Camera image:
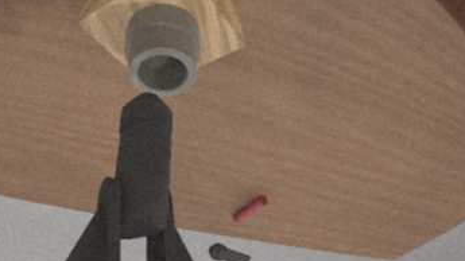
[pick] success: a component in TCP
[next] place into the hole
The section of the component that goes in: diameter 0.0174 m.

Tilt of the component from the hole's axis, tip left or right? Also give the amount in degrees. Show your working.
Tip at (148, 99)
30 mm back along its center line: (141, 172)
If it were straight, that would be at (144, 172)
The difference has a component of 3.1 px left
At about 3.26 px/mm, that's 3.1 / 3.26 = 1.0 mm
Its tail end leans asin(1.0 / 30) = 2° that way, so its tip points right
Final answer: Right, 2 degrees
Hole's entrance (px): (162, 74)
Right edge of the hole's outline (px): (186, 75)
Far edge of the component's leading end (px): (148, 107)
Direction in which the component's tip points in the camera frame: [0.09, -0.85, 0.52]
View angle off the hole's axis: 45 degrees
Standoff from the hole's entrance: 13.5 mm
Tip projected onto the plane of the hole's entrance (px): (149, 72)
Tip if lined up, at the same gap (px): (161, 101)
